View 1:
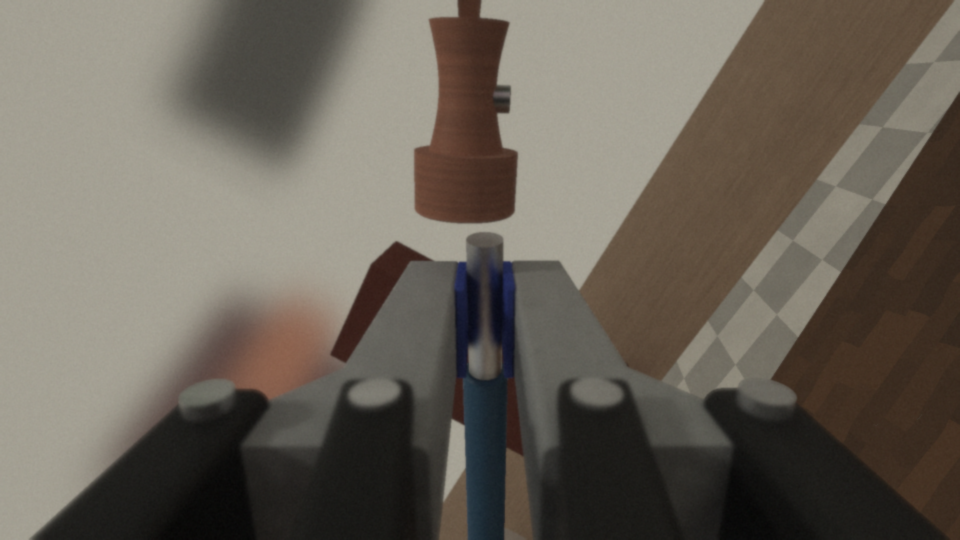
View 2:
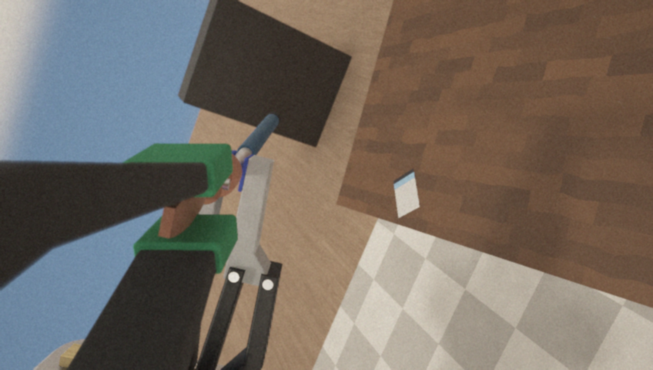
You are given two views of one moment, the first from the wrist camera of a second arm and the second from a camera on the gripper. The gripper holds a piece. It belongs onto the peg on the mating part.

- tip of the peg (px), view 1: [484, 239]
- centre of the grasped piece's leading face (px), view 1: [464, 210]
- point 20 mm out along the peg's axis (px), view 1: [484, 120]
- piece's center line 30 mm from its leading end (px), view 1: [469, 14]
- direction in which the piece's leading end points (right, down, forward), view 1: [-0.03, 0.94, 0.34]
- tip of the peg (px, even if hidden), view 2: [231, 171]
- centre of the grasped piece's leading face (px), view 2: [220, 171]
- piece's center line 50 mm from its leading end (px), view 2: [186, 203]
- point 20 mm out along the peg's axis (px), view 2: [218, 187]
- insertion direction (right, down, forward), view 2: [0.01, -0.32, 0.95]
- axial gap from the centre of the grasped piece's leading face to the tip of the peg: 4.8 mm
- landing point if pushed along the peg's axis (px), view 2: [223, 167]
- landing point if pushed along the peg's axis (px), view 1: [465, 237]
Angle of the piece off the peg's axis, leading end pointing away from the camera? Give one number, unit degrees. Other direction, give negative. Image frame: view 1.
-7
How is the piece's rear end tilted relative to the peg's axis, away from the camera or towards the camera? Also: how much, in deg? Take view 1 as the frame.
away, 7°
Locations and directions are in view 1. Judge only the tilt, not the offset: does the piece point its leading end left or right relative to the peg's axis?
left
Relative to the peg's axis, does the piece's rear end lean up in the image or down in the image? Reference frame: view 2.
up
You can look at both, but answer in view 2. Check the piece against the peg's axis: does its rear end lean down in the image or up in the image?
up
